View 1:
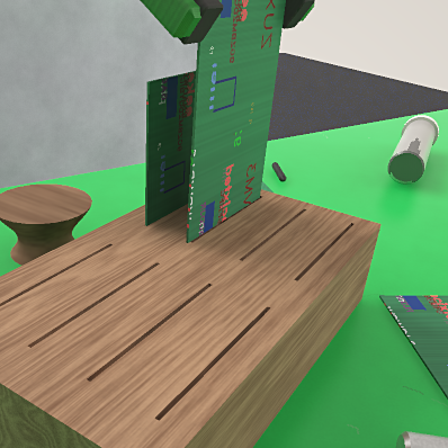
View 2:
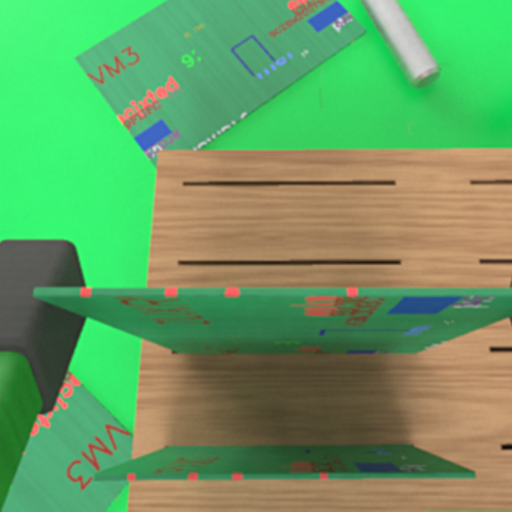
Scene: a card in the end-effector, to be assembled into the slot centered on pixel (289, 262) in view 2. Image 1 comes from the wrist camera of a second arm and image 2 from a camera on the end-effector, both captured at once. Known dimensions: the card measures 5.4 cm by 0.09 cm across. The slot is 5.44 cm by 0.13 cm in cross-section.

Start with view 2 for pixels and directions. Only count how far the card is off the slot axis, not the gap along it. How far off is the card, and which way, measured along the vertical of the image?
20.5 mm toward the bottom
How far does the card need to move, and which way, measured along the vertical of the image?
20.5 mm toward the top
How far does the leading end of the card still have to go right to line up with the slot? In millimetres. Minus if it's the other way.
-2.1
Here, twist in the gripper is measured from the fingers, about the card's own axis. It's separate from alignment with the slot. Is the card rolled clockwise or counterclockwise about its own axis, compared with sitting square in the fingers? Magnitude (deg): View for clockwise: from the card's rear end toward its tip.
0°
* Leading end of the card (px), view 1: (226, 218)
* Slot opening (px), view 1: (276, 232)
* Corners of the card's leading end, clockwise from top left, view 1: (188, 241), (256, 198), (258, 198), (190, 242)
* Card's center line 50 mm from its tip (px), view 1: (239, 85)
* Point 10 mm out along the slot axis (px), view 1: (279, 207)
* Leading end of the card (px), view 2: (298, 351)
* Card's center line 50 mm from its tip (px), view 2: (298, 328)
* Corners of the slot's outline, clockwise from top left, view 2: (181, 260), (396, 259), (397, 264), (181, 265)
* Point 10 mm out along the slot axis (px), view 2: (288, 253)
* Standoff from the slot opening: 0.2 mm
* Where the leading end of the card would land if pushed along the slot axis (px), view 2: (298, 351)
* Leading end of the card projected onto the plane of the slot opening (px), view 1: (226, 218)
